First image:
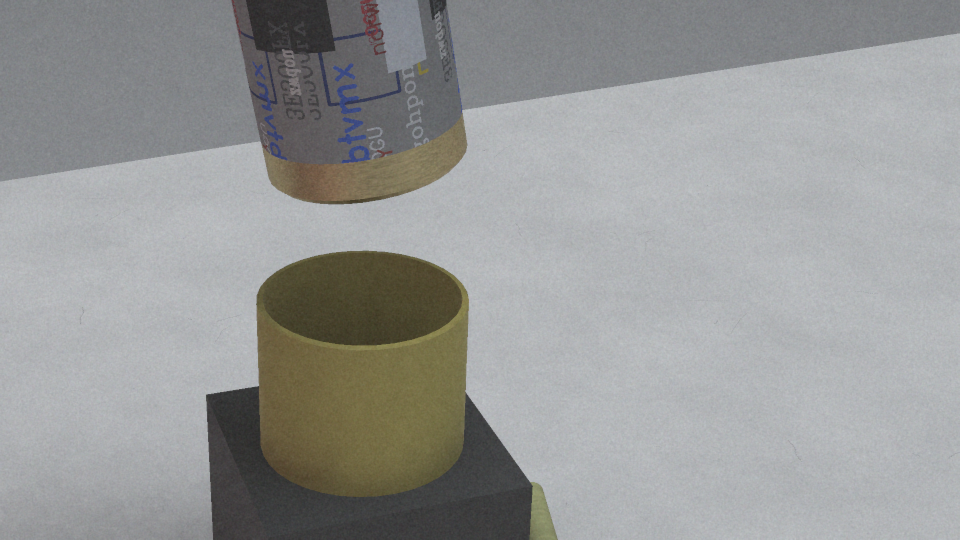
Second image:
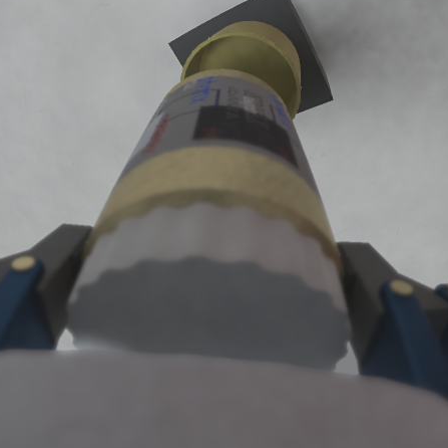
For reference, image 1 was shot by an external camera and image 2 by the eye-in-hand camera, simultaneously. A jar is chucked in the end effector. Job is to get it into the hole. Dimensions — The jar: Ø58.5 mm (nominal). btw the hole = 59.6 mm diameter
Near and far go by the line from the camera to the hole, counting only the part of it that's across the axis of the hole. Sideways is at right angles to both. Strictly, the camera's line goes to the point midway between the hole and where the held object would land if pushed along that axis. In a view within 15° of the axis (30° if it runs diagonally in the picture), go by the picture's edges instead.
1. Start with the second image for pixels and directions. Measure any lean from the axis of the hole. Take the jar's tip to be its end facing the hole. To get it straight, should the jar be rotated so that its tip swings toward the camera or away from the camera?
Toward the camera
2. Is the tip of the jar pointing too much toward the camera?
No
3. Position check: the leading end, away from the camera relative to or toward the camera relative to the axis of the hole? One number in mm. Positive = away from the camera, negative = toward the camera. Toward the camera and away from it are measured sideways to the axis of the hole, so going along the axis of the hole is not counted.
5.8
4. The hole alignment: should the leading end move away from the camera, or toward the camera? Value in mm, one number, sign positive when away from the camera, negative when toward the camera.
-5.8
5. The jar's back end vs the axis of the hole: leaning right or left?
right
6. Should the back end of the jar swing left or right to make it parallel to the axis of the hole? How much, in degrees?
left, 8.3°
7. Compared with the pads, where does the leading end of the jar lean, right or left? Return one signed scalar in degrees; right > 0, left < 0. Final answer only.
0.0
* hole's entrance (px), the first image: [363, 296]
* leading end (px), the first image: [369, 164]
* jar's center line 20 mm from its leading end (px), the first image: [357, 100]
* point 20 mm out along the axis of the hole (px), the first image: [363, 236]
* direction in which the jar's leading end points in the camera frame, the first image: [0.13, 0.88, 0.45]
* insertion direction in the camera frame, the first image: [-0.04, 0.89, 0.45]
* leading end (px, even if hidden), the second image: [222, 135]
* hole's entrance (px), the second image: [238, 92]
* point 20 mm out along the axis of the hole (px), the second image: [232, 105]
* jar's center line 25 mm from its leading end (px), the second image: [220, 164]
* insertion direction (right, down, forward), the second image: [0.21, -0.60, 0.77]
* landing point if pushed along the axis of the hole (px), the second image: [238, 103]
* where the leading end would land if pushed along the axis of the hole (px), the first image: [368, 287]
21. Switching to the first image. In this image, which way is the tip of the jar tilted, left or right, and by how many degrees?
Right, 9.7 degrees
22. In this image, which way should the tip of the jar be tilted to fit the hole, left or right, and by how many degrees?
Left, 9.7 degrees
